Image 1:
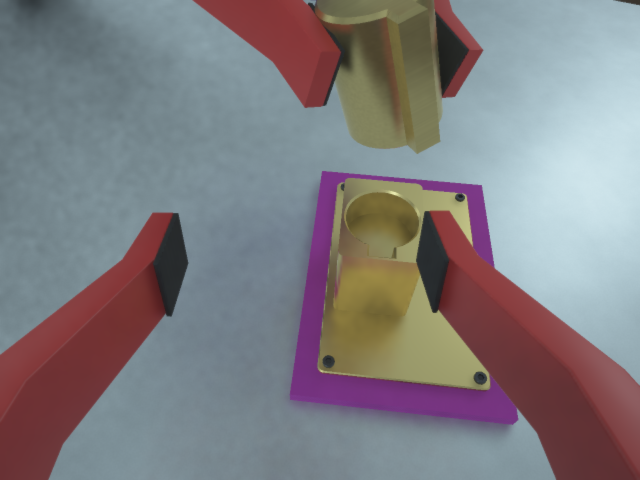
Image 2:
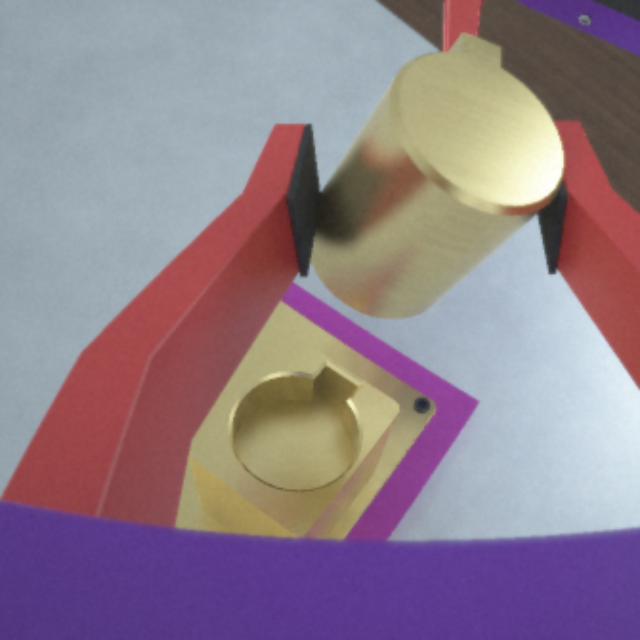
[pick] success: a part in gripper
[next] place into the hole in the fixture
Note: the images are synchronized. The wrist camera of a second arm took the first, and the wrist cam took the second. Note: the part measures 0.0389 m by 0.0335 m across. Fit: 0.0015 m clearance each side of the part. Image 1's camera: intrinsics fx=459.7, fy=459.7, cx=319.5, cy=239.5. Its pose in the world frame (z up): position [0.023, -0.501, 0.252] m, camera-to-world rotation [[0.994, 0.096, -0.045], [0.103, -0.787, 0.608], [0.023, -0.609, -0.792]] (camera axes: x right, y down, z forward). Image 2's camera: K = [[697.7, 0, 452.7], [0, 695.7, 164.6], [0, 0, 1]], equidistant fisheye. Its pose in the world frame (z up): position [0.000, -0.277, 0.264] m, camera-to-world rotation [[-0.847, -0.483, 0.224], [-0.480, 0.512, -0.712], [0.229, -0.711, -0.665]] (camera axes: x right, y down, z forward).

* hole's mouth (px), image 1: [382, 217]
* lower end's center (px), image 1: [394, 119]
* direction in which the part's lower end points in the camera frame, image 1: [0.27, 0.61, 0.75]
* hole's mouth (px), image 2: [295, 429]
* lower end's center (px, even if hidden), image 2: [378, 248]
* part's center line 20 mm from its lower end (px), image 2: [418, 201]
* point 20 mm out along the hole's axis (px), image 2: [299, 398]
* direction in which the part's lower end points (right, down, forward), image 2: [-0.47, 0.54, 0.70]
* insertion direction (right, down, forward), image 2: [-0.23, 0.71, 0.67]
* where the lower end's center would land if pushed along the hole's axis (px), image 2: [342, 399]
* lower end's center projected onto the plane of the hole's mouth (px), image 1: [371, 242]
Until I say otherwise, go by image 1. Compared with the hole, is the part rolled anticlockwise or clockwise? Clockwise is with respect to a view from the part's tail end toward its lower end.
anticlockwise
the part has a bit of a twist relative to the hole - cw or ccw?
ccw
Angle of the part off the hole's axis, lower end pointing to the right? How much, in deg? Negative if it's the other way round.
17
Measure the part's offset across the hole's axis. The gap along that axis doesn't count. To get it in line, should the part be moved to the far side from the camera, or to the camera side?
To the far side from the camera, 16.9 mm.
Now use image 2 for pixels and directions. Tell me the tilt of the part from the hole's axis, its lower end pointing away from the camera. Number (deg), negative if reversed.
8
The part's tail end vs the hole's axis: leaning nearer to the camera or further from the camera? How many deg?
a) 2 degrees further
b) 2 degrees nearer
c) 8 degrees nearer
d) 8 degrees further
c
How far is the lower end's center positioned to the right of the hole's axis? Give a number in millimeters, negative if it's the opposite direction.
11.8
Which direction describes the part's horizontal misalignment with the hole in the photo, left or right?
Right
